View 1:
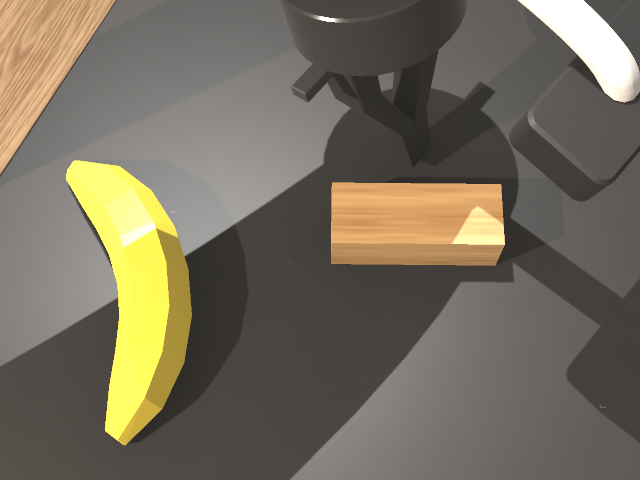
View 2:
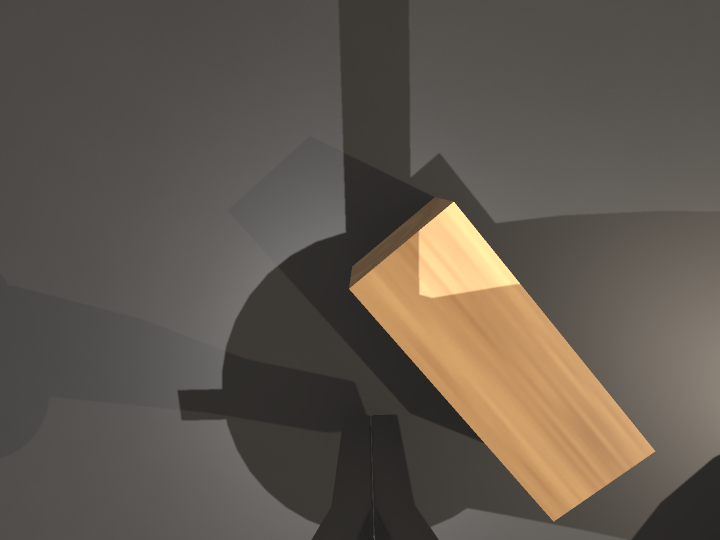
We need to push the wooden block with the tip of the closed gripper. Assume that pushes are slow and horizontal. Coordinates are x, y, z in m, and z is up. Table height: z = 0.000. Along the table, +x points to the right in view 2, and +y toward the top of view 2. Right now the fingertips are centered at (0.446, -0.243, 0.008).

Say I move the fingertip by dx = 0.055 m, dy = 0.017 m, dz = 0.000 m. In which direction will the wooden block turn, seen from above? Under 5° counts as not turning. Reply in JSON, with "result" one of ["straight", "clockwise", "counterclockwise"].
{"result": "counterclockwise"}
